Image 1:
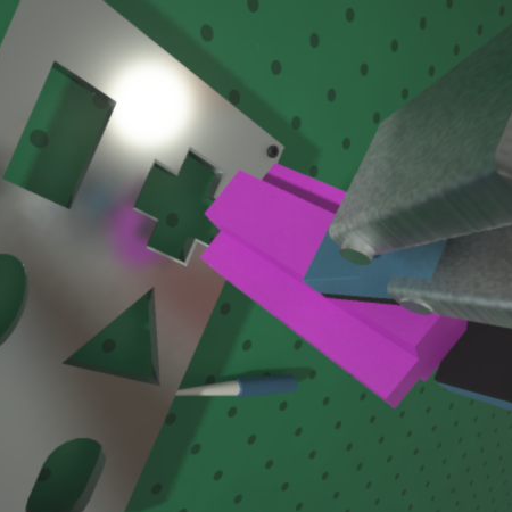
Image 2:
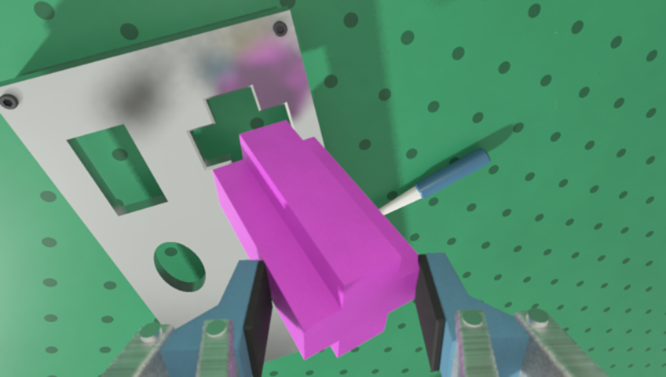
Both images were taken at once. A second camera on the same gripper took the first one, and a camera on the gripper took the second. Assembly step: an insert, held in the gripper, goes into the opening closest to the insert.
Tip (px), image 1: (247, 223)
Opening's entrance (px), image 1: (188, 208)
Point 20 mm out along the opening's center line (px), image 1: (214, 212)
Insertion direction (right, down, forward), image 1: [-0.49, -0.21, 0.85]
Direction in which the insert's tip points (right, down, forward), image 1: [-0.58, -0.49, 0.65]
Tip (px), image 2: (267, 169)
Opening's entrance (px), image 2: (244, 137)
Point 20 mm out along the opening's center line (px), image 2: (247, 161)
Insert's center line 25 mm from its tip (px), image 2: (297, 212)
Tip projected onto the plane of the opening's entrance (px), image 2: (261, 132)
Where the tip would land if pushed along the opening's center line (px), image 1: (202, 215)
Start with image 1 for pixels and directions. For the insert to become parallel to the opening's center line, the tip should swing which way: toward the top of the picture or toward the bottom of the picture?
Down
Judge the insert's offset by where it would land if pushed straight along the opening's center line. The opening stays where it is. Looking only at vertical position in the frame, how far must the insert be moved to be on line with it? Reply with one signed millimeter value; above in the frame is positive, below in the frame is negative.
+1.9 mm
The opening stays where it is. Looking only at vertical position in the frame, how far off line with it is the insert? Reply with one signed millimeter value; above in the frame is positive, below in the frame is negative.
-1.9 mm
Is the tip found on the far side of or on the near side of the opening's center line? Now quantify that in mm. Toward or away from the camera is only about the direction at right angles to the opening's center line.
Far side, 7.1 mm
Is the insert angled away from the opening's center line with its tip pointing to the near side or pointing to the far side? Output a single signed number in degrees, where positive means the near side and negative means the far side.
12
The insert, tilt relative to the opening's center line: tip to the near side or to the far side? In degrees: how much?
Near side, 12°
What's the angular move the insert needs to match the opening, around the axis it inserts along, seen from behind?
10 degrees counterclockwise
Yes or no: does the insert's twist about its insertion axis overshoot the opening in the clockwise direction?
Yes
